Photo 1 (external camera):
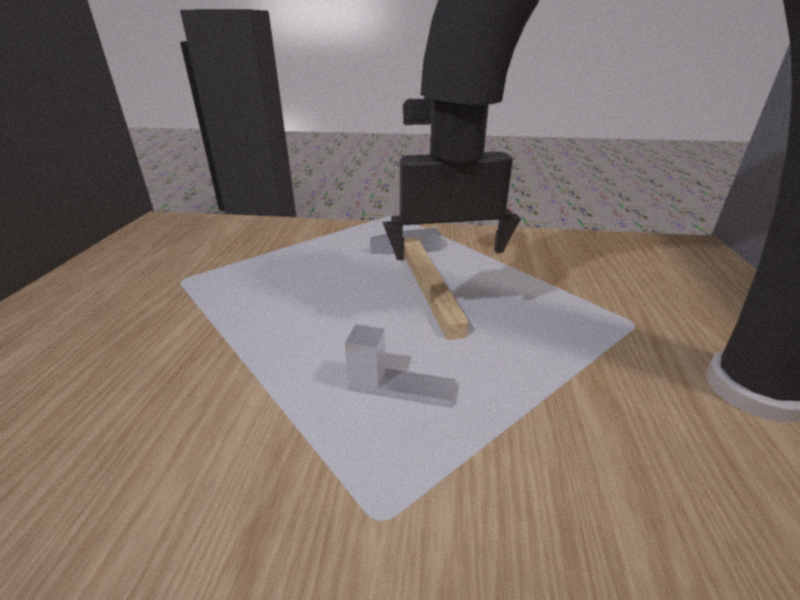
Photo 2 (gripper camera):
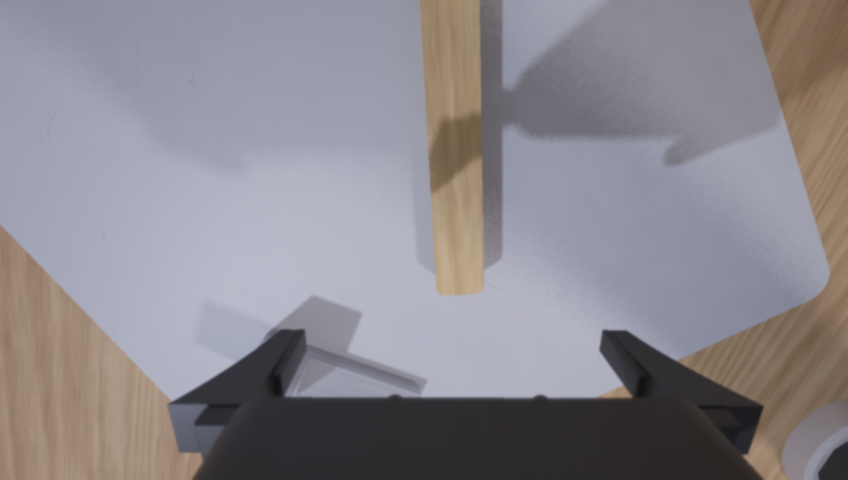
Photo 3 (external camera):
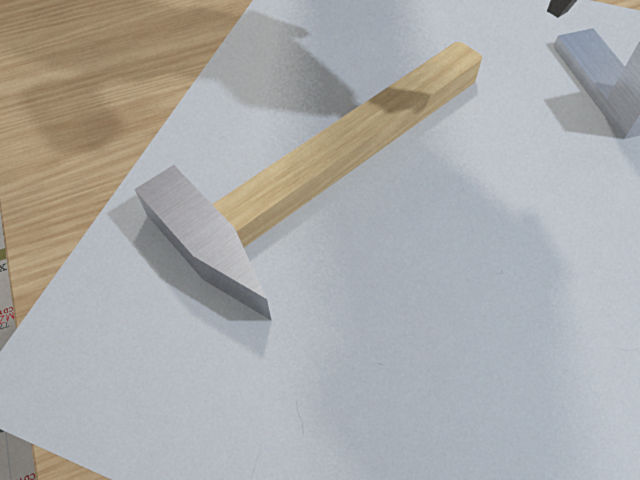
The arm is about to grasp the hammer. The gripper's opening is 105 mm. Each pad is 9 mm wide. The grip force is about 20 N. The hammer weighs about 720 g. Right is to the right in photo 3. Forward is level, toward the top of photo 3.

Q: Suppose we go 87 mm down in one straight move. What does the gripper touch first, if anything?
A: Nothing
